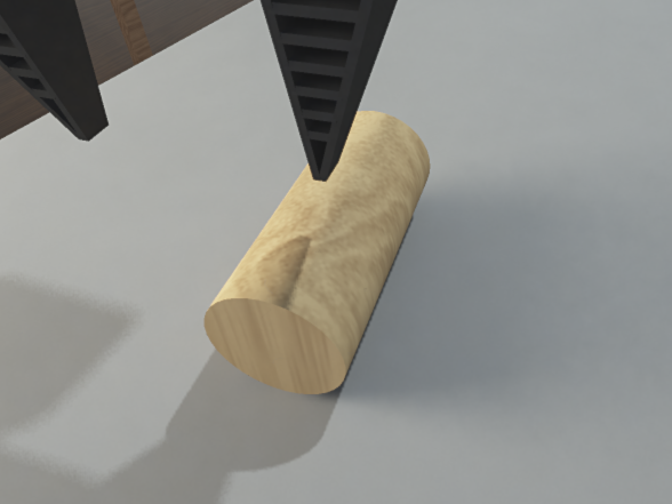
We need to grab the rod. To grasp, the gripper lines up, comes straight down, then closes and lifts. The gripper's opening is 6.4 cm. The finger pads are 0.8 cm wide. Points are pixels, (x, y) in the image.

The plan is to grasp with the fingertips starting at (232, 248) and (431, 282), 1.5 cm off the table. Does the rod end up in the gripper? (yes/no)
yes
